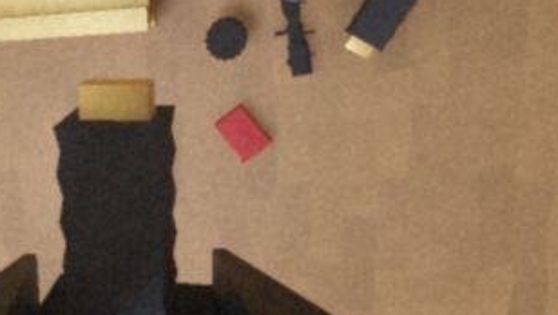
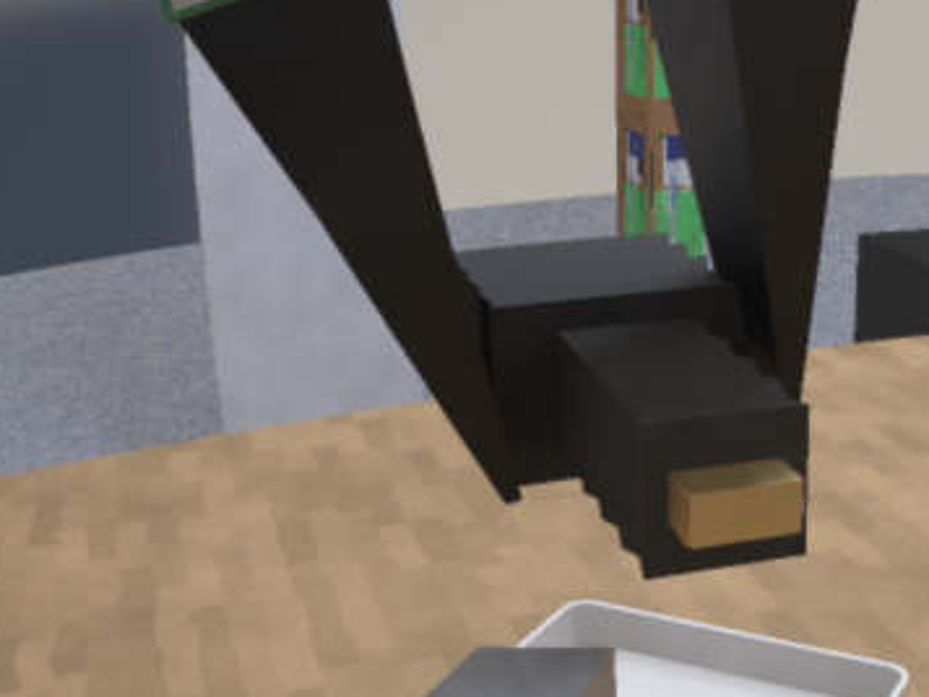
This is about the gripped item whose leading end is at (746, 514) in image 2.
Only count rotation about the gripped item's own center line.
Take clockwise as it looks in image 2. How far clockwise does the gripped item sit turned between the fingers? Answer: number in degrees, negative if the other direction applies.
13
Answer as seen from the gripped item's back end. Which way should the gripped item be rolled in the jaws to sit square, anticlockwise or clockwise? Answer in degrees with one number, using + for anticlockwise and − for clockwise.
-13
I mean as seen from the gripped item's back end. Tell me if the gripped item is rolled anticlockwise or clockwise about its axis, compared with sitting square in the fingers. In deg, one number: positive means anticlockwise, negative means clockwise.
13
